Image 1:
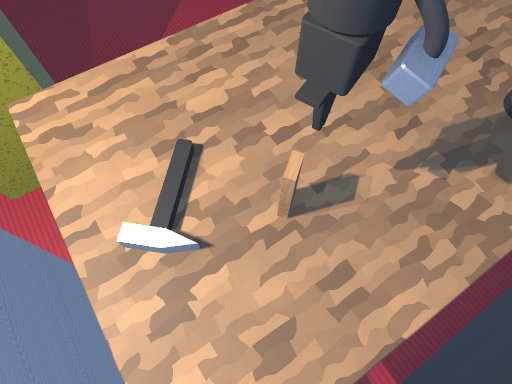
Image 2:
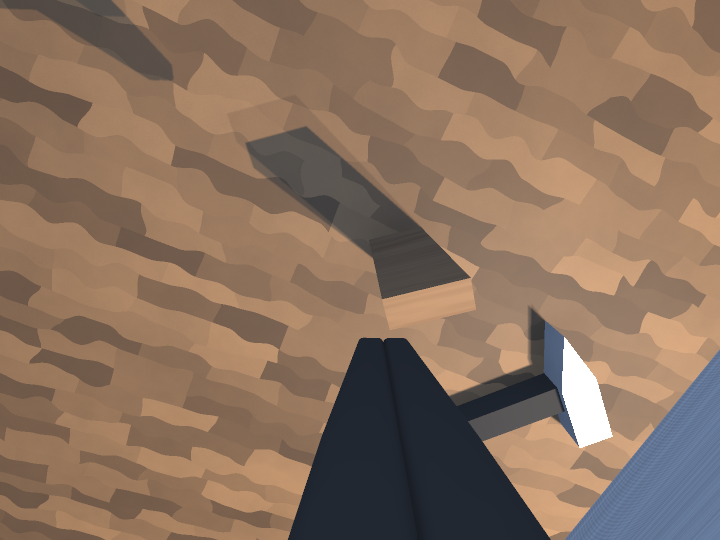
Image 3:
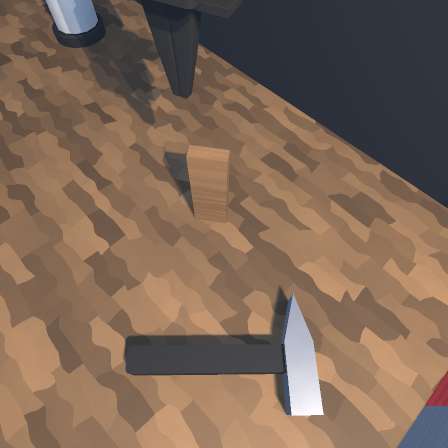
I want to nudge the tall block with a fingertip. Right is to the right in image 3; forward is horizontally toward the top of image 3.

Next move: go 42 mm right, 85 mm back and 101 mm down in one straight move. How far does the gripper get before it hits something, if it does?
All the way
